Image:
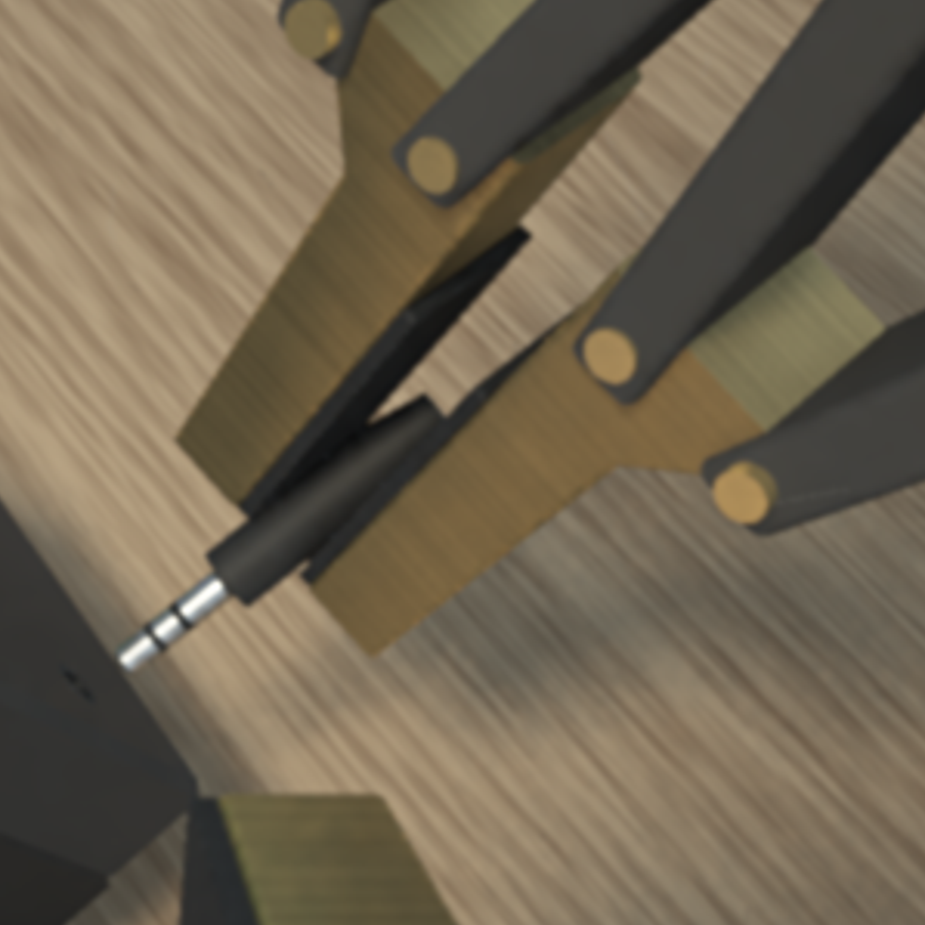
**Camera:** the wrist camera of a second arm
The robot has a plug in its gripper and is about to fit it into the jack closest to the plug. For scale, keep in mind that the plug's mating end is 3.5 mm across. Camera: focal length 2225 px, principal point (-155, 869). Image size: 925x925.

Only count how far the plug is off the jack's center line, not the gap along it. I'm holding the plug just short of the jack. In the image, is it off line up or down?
down

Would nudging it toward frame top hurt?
No

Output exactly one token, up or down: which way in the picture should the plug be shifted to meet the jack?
up

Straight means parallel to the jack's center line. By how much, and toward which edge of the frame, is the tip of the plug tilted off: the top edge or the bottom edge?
4° toward the top edge

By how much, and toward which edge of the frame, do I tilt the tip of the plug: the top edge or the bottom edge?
4° toward the bottom edge

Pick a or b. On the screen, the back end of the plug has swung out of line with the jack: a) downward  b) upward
a
